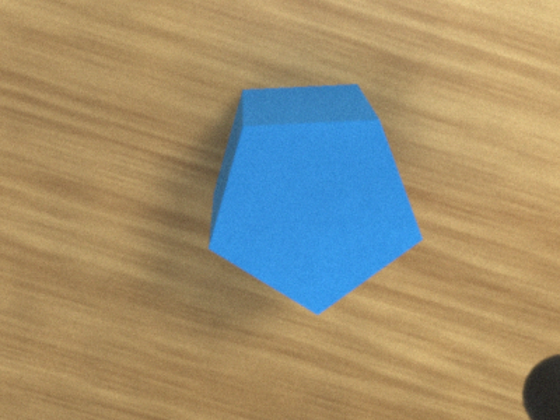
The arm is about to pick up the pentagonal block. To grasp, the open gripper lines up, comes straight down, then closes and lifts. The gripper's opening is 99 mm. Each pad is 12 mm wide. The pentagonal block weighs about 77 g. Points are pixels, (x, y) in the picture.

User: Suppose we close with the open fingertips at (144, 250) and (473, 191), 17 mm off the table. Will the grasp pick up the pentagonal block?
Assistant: Yes
